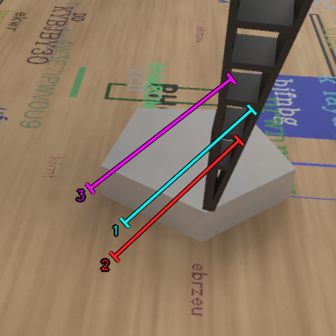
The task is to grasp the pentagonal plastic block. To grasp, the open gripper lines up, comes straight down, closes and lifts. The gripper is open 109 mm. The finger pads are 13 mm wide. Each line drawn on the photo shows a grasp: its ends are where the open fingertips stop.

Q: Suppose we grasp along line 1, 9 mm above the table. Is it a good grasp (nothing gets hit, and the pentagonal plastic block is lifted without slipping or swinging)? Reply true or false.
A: true
